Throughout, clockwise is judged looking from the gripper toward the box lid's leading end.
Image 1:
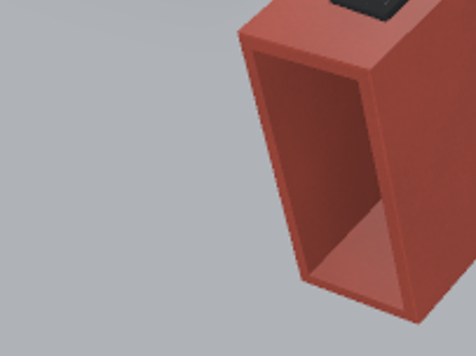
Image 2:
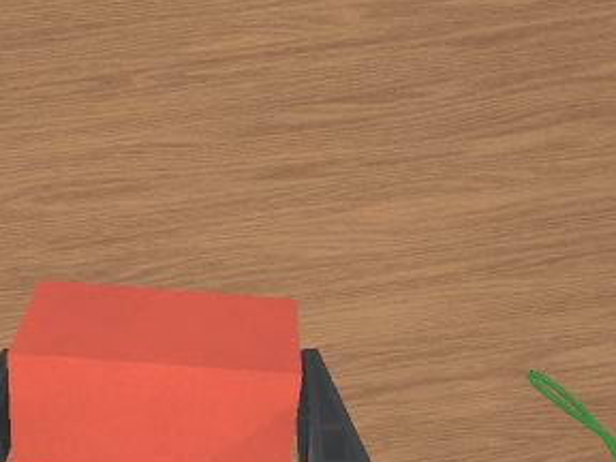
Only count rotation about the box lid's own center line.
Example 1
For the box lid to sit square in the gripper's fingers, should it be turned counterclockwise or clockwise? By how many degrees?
counterclockwise, 5 degrees
